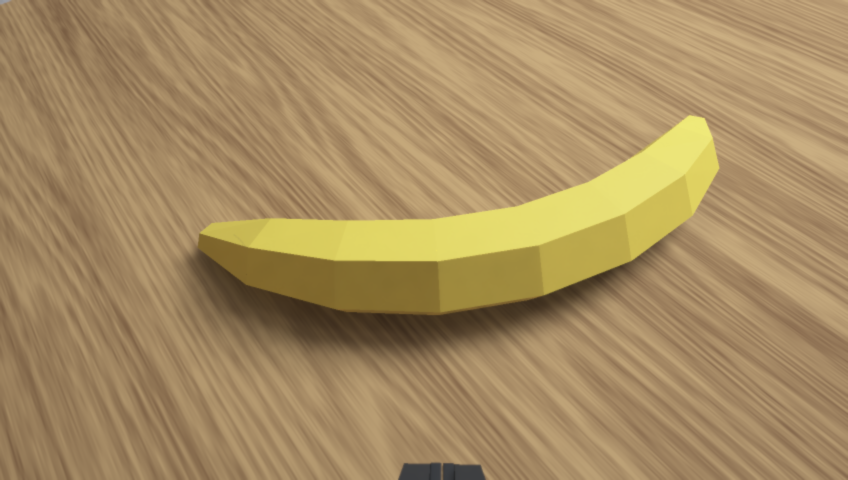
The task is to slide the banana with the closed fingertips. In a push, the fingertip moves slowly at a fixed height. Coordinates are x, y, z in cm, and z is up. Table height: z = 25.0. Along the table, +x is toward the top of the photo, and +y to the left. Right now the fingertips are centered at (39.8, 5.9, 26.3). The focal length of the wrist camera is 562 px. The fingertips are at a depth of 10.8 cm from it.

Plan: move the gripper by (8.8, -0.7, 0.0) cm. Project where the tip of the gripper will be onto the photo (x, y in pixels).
(460, 167)

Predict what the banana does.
It slides, and turns clockwise by about 30° (seen from above).

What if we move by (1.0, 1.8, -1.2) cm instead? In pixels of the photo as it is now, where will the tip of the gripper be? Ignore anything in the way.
(357, 447)
